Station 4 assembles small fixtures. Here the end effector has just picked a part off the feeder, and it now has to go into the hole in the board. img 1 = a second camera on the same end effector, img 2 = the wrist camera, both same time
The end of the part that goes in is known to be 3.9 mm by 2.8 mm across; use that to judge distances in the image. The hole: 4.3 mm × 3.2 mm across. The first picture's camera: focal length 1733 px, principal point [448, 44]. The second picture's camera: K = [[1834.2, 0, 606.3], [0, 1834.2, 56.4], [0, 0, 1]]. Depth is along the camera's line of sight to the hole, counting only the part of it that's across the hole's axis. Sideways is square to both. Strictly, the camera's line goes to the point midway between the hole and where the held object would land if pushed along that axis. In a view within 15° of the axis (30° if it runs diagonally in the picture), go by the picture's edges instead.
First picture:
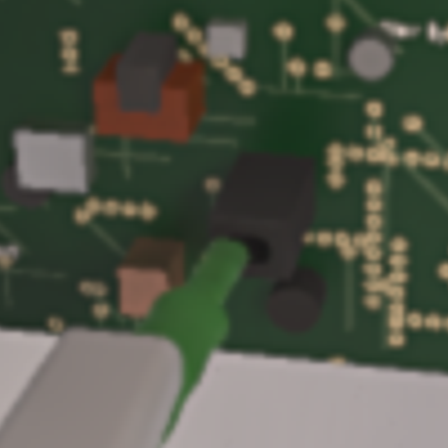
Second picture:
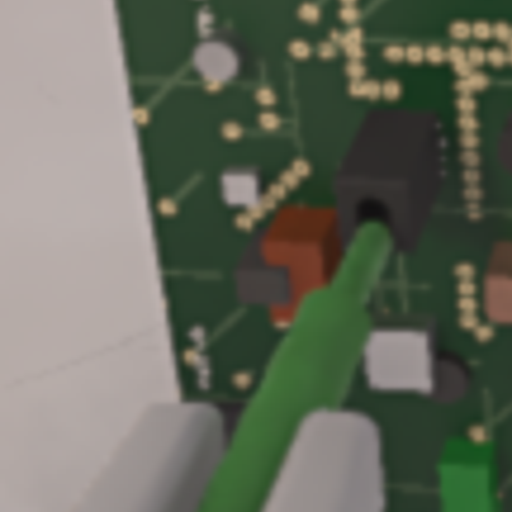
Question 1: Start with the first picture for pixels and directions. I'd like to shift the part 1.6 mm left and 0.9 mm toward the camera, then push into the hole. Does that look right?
Not yet. That move goes the wrong way. Swing the part's rear end 3 degrees right, pivoting on its tip. Twist it 3 degrees counterclockwise, as seen from its rear end. Move the part 1.6 mm right and 0.9 mm toward the camera. Then guide it straight in.

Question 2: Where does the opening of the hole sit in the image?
[248, 250]

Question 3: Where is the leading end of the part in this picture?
[228, 253]

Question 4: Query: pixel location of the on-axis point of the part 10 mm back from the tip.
[195, 308]

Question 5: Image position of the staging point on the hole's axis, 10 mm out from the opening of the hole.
[221, 309]

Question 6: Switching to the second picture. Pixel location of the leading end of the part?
[375, 239]

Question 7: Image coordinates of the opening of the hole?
[372, 218]

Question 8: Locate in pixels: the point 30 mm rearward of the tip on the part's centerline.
[261, 475]

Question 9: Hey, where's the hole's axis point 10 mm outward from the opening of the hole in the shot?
[343, 283]

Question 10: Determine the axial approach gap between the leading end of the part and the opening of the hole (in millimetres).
0.5 mm

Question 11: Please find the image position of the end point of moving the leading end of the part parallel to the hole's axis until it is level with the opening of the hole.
[376, 236]

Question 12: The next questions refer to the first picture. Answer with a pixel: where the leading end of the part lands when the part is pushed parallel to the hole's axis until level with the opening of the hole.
[229, 250]

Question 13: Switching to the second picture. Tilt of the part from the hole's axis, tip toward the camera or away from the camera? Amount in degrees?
toward, 3 degrees
